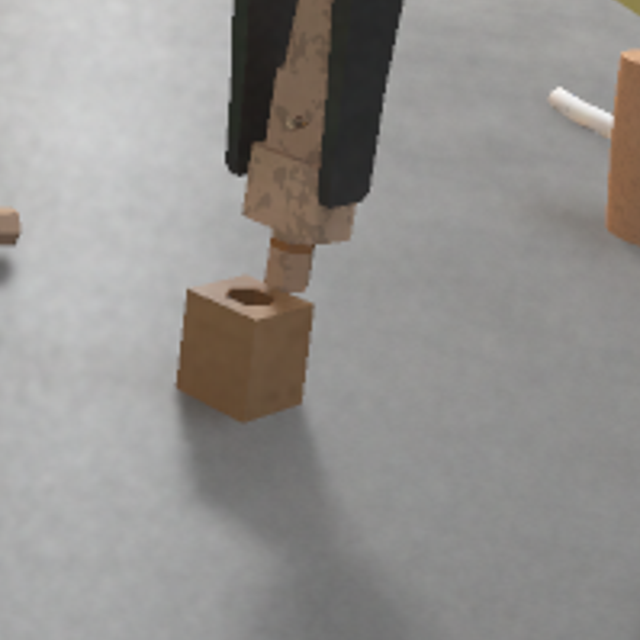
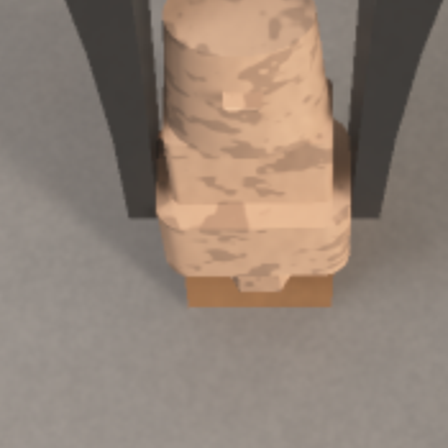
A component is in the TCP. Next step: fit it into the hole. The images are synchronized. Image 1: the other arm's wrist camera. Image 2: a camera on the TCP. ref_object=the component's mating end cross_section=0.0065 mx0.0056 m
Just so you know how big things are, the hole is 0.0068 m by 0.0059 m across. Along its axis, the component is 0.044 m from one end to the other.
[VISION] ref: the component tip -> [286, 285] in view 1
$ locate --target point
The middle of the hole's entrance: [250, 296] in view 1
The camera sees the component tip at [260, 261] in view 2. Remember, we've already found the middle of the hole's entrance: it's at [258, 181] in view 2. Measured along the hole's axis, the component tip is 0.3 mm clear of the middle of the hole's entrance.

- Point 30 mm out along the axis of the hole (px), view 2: [255, 1]
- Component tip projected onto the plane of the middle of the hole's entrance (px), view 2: [260, 262]
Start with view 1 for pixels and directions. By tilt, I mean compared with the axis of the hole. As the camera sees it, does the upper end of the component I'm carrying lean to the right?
Yes
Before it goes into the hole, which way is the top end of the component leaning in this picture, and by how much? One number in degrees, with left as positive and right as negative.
-2°
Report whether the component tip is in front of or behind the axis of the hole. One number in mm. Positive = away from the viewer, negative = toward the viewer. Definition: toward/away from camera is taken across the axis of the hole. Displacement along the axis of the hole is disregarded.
5.6
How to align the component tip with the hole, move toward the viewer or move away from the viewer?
Toward
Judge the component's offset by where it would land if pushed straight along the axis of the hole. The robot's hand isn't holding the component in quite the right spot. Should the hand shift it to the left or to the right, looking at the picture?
It should shift it to the left.
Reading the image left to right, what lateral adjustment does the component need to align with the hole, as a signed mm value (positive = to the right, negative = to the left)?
-4.5 mm
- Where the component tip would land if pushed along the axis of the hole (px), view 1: [285, 287]
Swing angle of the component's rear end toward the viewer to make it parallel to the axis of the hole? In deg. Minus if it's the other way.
0
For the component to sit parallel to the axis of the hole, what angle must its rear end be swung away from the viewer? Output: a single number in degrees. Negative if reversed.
0
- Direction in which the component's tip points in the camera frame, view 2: [0.04, 0.29, 0.96]
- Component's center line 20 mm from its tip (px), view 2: [252, 162]
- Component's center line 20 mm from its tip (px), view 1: [309, 142]
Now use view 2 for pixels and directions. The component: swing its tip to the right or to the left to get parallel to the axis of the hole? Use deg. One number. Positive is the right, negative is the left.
-1
